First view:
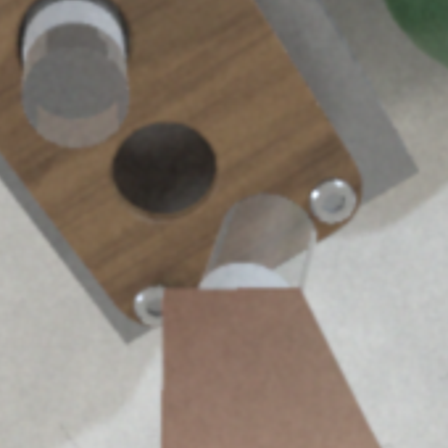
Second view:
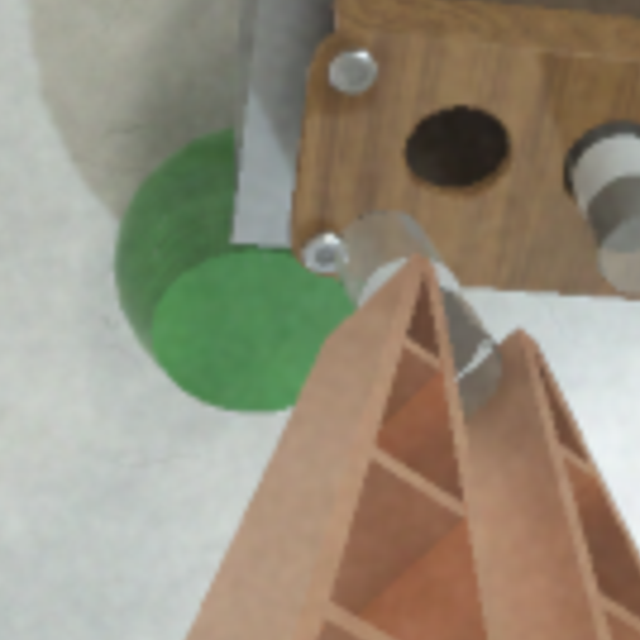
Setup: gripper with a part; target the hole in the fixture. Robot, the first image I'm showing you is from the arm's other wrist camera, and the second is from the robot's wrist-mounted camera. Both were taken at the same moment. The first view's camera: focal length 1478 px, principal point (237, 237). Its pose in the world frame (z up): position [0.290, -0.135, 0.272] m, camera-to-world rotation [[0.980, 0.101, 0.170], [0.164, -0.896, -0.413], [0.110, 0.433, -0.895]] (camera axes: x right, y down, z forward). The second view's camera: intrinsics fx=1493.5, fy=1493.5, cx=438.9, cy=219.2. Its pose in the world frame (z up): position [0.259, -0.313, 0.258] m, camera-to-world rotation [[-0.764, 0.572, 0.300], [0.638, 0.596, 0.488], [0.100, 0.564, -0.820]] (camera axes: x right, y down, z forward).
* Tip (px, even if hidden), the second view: (380, 252)
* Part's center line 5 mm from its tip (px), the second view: (388, 265)
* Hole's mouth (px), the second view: (458, 154)
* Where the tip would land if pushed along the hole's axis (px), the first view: (258, 196)
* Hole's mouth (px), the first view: (165, 173)
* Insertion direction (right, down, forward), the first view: [-0.11, -0.43, 0.89]
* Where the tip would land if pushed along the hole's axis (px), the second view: (374, 202)

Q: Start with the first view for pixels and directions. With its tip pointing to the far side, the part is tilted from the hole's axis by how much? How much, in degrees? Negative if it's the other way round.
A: 0

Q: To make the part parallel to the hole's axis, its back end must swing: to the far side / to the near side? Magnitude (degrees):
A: 0°

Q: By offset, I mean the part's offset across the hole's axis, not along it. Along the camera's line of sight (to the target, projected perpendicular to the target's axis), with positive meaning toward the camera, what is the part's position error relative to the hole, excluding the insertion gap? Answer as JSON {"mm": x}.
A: {"mm": -6.8}

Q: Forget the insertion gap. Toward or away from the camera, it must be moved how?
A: Toward the camera
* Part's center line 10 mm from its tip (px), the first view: (258, 270)
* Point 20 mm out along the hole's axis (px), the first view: (175, 234)
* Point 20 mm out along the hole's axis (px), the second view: (475, 235)
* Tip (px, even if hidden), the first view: (269, 233)

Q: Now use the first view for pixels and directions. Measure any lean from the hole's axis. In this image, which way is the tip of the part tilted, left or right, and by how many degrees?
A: Right, 16 degrees
